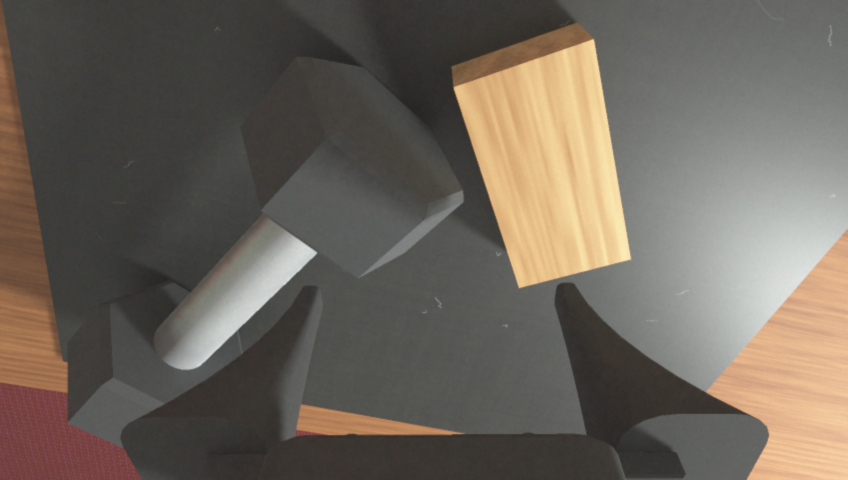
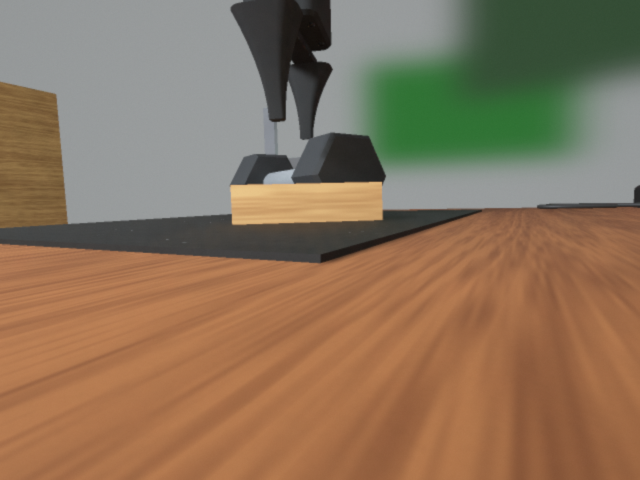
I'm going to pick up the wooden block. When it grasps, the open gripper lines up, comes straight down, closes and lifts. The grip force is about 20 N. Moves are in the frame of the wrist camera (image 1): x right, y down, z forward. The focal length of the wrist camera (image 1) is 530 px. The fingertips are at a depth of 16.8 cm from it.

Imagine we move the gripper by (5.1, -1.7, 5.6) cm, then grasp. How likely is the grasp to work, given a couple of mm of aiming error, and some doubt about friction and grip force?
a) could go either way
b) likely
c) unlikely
b

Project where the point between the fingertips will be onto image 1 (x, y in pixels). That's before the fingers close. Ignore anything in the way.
(555, 240)

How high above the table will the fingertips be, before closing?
0.8 cm

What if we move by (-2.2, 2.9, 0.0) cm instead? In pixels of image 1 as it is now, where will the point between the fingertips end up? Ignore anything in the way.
(369, 385)

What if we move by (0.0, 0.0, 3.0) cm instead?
(435, 286)
